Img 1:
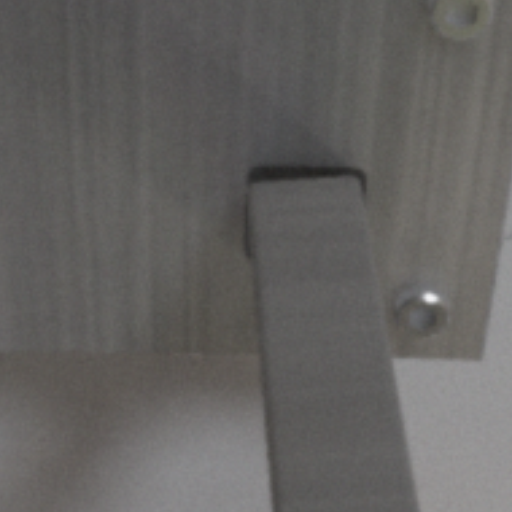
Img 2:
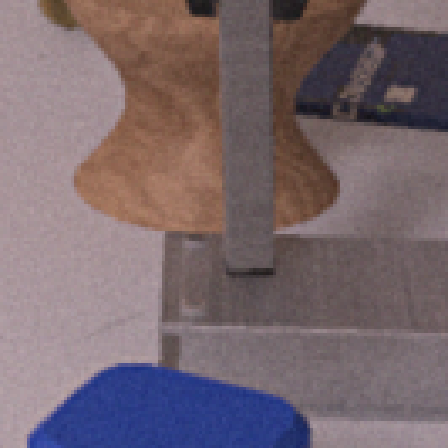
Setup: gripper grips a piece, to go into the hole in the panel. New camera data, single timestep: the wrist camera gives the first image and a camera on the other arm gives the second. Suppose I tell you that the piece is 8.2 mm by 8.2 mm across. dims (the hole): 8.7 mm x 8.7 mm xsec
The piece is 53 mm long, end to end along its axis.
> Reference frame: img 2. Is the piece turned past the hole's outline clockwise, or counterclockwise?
counterclockwise
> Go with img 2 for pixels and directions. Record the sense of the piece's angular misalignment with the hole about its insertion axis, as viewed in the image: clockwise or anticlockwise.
anticlockwise
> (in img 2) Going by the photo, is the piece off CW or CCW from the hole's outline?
It's off 4.5° CCW.
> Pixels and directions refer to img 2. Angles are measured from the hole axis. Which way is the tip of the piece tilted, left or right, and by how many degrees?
Right, 3.3 degrees
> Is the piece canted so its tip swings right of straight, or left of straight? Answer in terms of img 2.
Right
